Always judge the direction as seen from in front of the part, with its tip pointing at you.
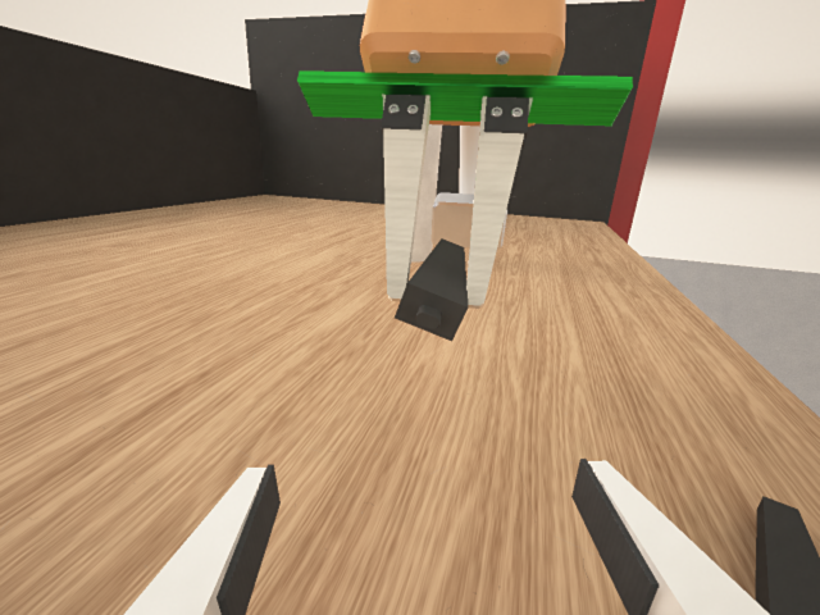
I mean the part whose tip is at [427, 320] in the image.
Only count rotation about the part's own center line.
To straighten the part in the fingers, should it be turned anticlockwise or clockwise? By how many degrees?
anticlockwise, 17.8°
